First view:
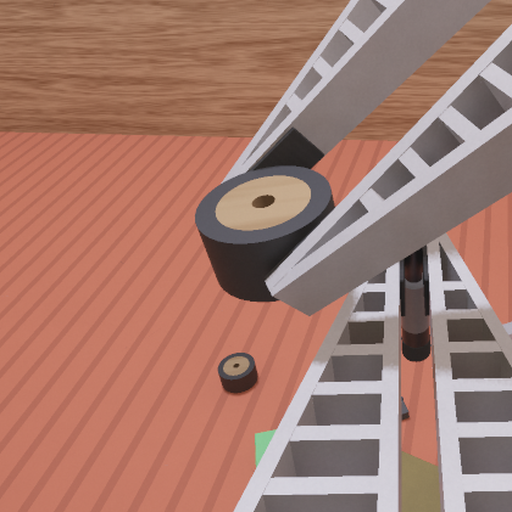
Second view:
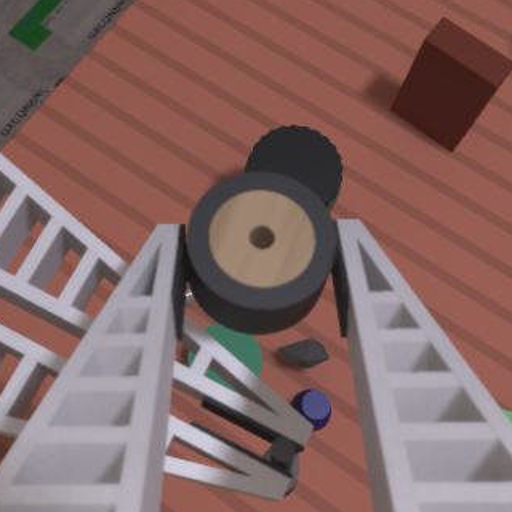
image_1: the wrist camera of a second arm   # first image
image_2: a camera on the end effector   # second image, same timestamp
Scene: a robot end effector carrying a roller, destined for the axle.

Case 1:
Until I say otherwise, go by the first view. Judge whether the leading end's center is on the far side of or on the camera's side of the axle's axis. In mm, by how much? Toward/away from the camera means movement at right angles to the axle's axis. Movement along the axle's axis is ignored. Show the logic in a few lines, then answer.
Leading end at (280, 260), axle at (412, 212)
Gap along the axis ≈ 3.6 mm
Pushed straight on, it lands at (283, 271)
Its miss has a component of 42.9 px towards the camera
Scale that way ≈ 2.55 px/mm
Offset = 42.9 / 2.55 = 16.8 mm
Final answer: camera's side, 16.8 mm

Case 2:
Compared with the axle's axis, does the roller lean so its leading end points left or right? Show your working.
Leading end at (280, 260)
10 mm back along its center line: (270, 226)
If it were straight, that would be at (273, 228)
The difference has a component of 2.9 px left
At about 4.42 px/mm, that's 2.9 / 4.42 = 0.7 mm
Its back end leans asin(0.7 / 10) = 4° that way, so its leading end points right
Final answer: right

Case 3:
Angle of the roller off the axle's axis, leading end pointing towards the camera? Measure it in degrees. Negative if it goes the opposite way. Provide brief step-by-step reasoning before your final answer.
If it were straight, the roller would be seen about 49° from end-on
It's seen about 53° from end-on
Its back end leans 53 - 49 = 4° away from the camera, so its leading end points towards the camera
Final answer: +4
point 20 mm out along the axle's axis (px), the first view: (410, 149)
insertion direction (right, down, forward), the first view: [0.04, 0.76, 0.65]
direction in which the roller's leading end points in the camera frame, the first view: [0.12, 0.80, 0.59]
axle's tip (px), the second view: (283, 449)
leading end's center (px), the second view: (255, 269)
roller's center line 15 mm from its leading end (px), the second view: (261, 241)
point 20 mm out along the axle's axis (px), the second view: (285, 433)
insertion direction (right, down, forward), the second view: [0.06, 0.43, 0.90]
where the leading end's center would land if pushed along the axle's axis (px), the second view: (255, 274)

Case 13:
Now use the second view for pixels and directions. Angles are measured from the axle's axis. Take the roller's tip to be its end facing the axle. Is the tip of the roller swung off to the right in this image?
No.
